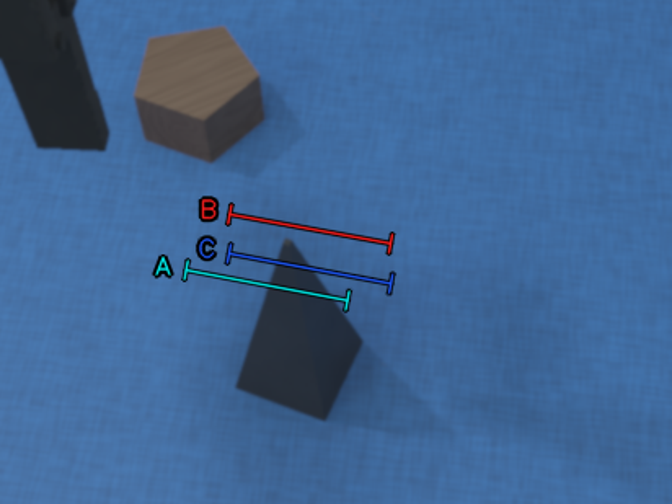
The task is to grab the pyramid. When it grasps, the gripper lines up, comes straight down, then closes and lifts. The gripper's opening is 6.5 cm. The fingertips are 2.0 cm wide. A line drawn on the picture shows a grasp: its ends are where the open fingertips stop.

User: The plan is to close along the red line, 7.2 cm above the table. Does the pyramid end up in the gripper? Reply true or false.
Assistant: false
